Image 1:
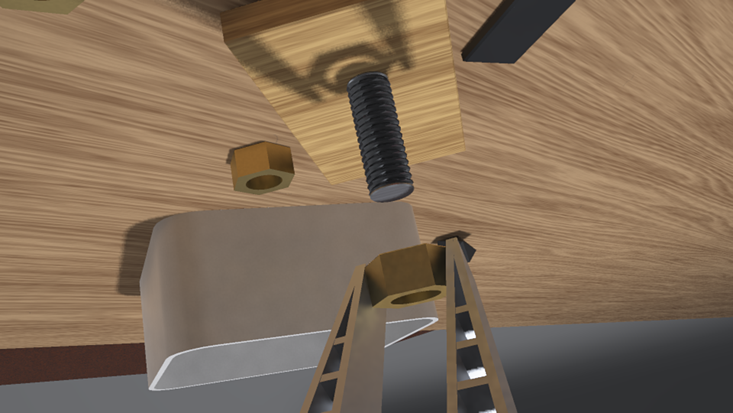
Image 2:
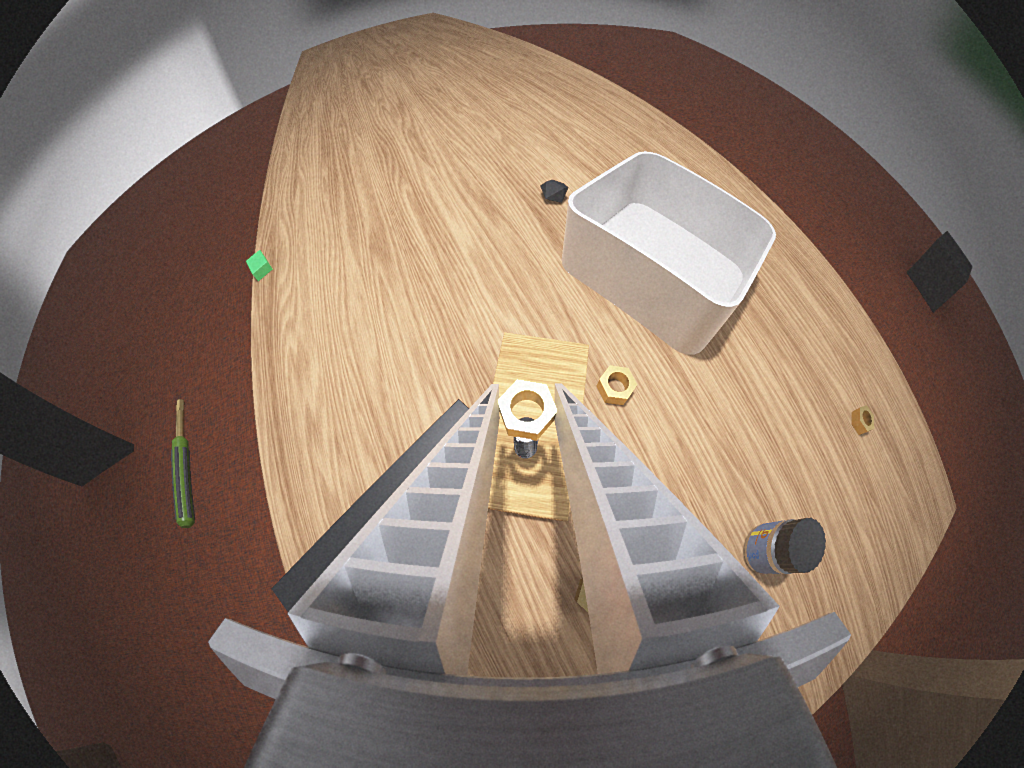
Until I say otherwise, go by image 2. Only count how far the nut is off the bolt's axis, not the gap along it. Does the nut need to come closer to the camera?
Yes.
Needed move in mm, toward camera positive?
0.8 mm
